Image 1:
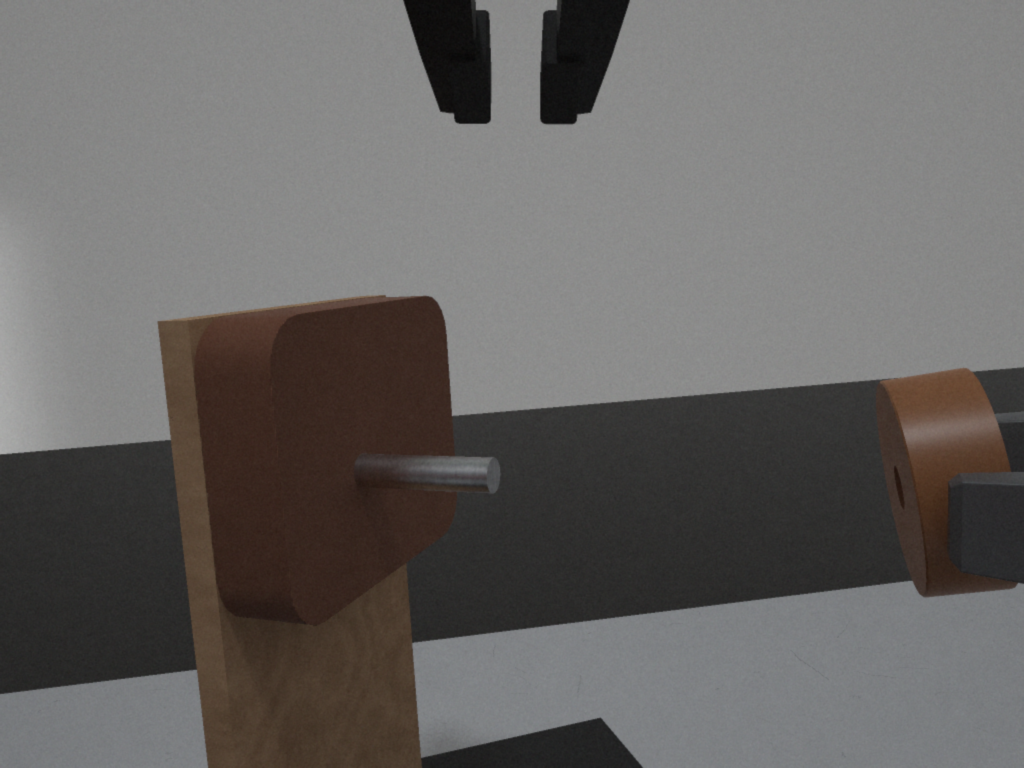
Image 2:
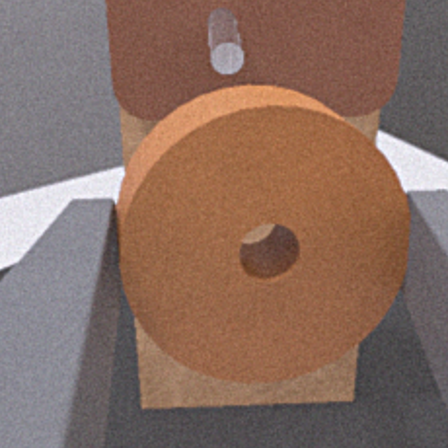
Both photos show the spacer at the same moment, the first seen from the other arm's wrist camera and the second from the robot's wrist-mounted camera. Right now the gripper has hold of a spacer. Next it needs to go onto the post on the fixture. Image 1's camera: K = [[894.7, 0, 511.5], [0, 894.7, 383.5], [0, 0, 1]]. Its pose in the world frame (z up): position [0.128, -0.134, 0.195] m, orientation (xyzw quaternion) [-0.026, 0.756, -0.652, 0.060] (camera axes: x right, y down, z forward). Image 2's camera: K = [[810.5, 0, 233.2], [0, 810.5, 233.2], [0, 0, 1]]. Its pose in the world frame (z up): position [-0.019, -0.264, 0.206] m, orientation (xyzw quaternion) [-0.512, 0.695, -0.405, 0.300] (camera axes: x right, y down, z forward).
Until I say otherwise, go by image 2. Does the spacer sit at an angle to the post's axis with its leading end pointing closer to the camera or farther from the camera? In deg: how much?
7.8° farther

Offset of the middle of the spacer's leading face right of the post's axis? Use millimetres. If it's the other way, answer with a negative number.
-0.4

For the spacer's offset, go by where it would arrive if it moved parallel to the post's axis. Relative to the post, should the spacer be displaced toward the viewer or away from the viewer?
Away from the viewer

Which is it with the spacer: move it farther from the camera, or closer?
Move it farther from the camera, 0.9 mm.

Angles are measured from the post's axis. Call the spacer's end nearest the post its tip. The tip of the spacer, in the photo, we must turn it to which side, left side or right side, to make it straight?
right

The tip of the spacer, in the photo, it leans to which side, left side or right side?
left

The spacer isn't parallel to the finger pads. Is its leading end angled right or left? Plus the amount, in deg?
6.8° left
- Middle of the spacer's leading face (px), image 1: (899, 487)
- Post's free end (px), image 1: (493, 475)
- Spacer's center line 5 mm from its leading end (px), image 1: (929, 483)
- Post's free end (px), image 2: (227, 58)
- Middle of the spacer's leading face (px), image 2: (249, 217)
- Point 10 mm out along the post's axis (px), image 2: (229, 72)
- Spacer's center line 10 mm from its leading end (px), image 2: (263, 241)
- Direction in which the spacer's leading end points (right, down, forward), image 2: [-0.17, -0.35, 0.92]
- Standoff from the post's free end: 78.9 mm
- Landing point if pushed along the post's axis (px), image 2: (225, 55)
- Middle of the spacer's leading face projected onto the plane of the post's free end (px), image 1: (492, 472)
